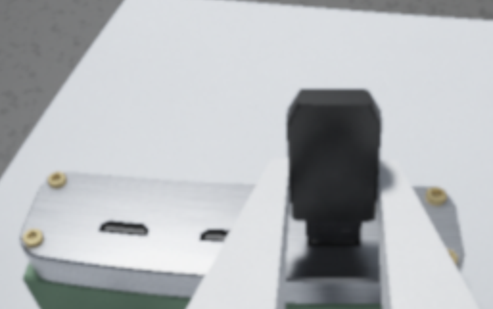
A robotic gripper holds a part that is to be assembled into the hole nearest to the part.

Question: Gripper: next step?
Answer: It's lined up and straight, so guide it straight in.
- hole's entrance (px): [333, 239]
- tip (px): [333, 233]
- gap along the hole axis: 2.3 mm
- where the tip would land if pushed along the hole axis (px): [333, 239]
